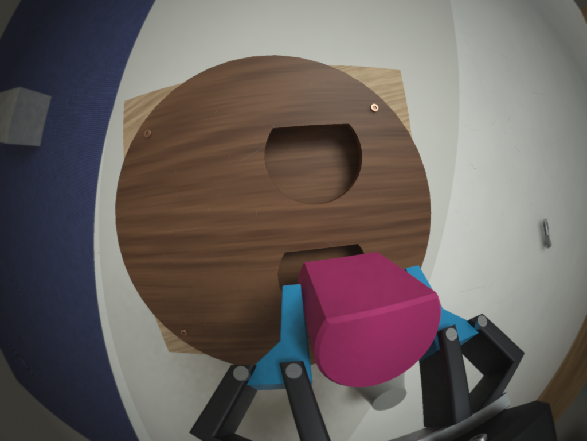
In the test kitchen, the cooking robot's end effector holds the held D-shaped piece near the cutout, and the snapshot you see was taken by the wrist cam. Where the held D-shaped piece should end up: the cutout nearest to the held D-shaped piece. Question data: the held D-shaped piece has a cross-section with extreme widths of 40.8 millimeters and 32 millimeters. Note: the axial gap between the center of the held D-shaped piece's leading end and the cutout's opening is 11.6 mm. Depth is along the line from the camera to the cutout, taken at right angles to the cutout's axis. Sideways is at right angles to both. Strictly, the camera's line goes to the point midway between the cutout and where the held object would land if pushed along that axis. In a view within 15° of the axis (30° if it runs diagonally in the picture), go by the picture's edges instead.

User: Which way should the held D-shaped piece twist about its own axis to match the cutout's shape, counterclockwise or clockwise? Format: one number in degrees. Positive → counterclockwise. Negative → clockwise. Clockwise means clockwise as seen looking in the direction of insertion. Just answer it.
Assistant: 0
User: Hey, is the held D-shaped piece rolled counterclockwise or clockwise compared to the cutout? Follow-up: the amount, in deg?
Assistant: 0 degrees
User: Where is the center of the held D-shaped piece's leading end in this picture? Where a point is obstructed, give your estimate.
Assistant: (342, 280)
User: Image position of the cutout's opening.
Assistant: (324, 275)
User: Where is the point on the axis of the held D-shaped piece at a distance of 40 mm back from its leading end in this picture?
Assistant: (377, 330)
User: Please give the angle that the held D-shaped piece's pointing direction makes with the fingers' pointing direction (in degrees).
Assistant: 34 degrees
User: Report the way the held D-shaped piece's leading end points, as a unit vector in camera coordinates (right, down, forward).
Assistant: [-0.09, -0.14, 0.99]
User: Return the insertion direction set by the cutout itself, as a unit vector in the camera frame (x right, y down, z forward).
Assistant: [-0.05, -0.15, 0.99]
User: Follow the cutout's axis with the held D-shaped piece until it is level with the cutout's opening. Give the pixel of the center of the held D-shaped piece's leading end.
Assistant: (336, 271)
